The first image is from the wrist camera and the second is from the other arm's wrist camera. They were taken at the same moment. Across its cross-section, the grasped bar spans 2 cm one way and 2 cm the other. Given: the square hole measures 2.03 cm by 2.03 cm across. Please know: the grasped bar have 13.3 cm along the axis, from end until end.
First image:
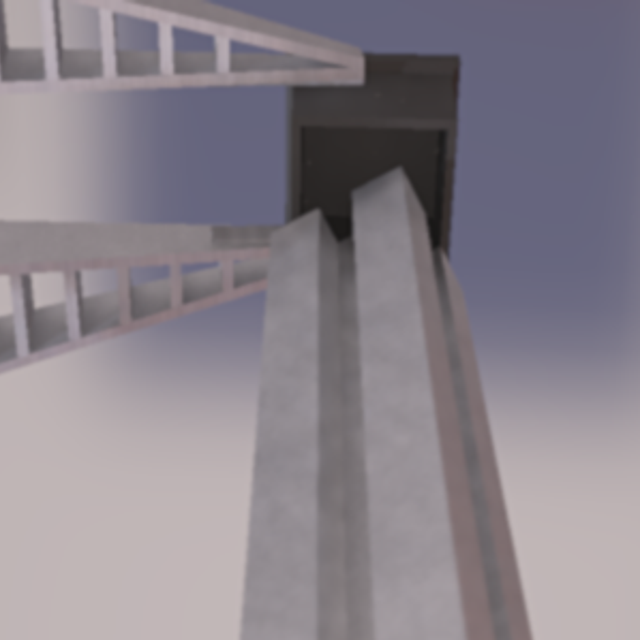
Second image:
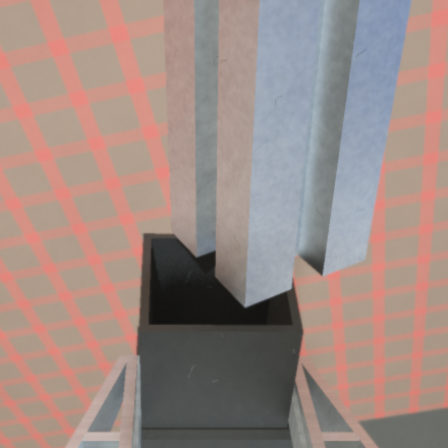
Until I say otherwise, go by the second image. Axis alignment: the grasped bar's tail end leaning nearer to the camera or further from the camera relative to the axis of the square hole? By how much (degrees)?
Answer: further, 1°
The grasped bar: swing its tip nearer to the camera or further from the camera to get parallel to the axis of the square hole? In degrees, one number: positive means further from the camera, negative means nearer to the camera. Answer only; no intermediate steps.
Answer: +1
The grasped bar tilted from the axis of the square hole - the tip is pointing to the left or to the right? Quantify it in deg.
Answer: right, 2°
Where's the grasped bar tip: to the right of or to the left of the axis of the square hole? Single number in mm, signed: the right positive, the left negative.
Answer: +6.6
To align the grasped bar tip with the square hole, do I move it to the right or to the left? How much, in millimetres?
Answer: left, 6.6 mm
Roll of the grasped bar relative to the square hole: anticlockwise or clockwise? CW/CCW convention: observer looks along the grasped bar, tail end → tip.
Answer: anticlockwise
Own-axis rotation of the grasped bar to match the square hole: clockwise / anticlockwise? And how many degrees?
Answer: clockwise, 29°
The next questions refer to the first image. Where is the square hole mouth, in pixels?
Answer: [372, 199]
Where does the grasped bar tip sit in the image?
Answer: [368, 262]
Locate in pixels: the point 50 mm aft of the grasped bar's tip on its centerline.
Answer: [379, 420]
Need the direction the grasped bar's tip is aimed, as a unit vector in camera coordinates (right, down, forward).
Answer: [-0.01, -0.56, 0.83]
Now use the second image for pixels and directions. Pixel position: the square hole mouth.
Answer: [217, 278]
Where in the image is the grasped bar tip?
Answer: [265, 245]
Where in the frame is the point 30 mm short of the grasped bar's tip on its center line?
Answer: [279, 38]
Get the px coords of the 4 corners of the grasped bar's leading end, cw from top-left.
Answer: [171, 231], [282, 193], [364, 259], [244, 307]
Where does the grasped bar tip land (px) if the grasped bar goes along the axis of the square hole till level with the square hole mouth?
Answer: [261, 280]
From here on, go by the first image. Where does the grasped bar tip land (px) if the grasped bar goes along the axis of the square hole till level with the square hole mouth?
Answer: [367, 243]
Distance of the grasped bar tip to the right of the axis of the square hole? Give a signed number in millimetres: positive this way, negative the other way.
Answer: -0.8
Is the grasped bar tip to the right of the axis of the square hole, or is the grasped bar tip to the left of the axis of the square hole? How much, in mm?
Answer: left, 0.8 mm
